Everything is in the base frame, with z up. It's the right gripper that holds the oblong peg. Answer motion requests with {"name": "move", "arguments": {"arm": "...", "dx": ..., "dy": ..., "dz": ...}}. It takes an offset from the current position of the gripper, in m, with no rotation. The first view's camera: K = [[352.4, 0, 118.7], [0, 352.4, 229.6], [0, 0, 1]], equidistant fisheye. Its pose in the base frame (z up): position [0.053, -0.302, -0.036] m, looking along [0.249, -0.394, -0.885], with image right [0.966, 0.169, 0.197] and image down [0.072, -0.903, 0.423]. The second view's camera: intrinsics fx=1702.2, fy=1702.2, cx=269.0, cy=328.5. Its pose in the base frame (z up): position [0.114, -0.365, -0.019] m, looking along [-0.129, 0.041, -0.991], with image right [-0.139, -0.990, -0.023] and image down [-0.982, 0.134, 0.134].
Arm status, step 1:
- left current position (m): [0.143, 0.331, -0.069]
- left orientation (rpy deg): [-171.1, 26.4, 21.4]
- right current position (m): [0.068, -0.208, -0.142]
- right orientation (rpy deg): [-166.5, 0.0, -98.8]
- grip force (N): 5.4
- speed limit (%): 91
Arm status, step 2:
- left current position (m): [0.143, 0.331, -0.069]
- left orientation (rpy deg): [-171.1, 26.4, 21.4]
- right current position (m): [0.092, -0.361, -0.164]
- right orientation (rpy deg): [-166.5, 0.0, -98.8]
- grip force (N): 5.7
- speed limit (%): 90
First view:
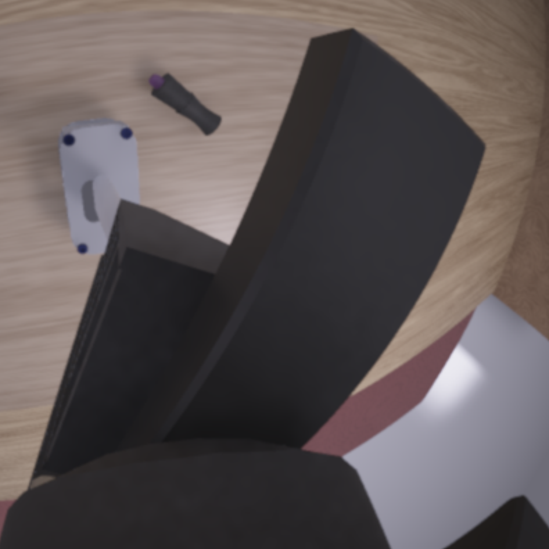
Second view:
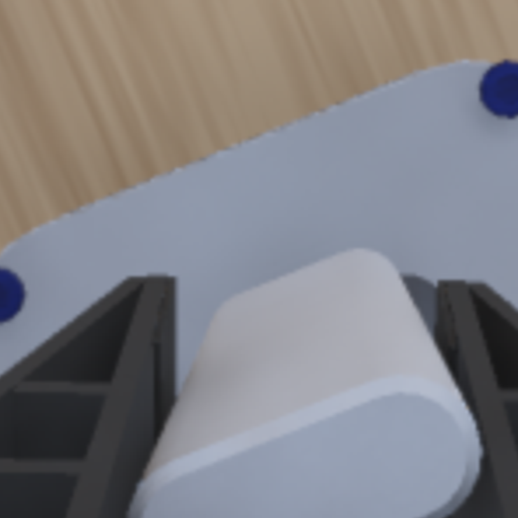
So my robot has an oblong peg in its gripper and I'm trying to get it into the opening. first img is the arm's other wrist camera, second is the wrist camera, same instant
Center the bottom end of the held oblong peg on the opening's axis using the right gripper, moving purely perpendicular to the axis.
{"name": "move", "arguments": {"arm": "right", "dx": -0.005, "dy": -0.004, "dz": 0.000}}
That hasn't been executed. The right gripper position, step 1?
[0.068, -0.208, -0.142]
